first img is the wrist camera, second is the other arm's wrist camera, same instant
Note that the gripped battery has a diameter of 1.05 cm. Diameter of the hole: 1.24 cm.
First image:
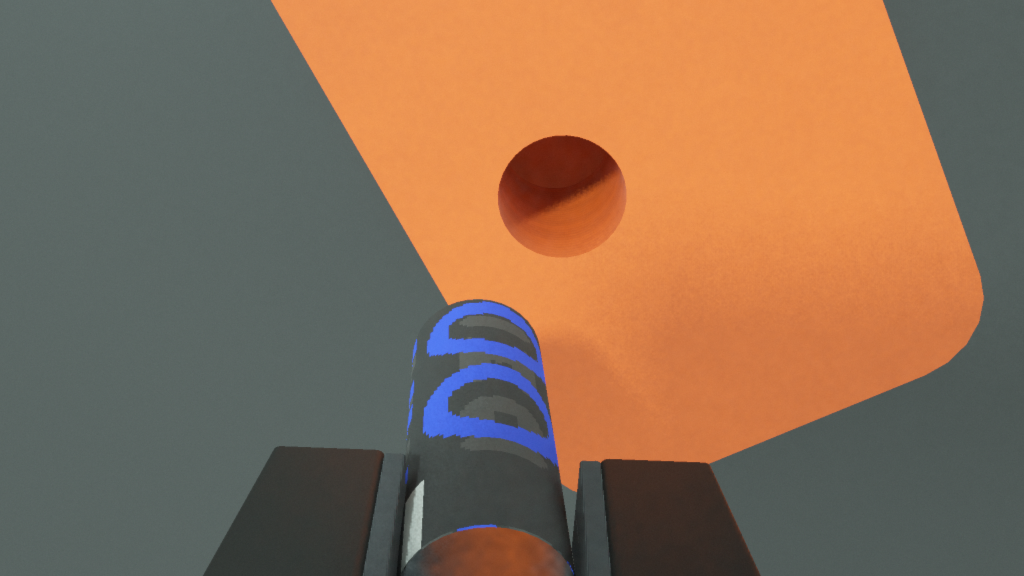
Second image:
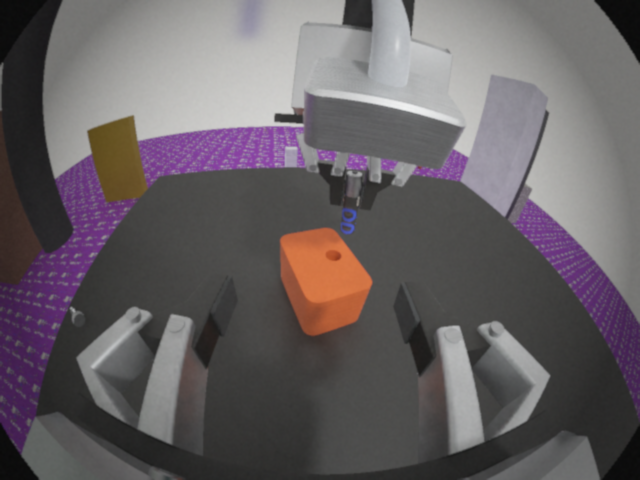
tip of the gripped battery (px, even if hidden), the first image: [476, 354]
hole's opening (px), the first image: [562, 197]
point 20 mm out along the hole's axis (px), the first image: [571, 280]
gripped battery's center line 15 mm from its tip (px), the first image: [481, 457]
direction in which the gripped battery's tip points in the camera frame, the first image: [-0.05, -0.42, 0.91]
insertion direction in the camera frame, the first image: [0.01, -0.40, 0.92]
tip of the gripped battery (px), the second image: [347, 230]
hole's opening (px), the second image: [333, 255]
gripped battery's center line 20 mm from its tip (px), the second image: [350, 206]
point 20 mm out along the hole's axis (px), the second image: [337, 233]
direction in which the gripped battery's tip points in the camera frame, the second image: [-0.05, 0.79, 0.61]
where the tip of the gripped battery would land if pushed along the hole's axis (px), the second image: [343, 250]
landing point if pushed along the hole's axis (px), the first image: [483, 267]
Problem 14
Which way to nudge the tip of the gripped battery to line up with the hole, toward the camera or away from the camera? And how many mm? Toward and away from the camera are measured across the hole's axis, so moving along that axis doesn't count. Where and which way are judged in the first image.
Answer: 7.1 mm toward
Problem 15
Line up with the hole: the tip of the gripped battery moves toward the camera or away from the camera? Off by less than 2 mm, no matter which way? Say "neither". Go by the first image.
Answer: toward
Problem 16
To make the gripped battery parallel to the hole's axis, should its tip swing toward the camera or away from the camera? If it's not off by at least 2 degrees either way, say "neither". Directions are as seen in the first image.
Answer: neither
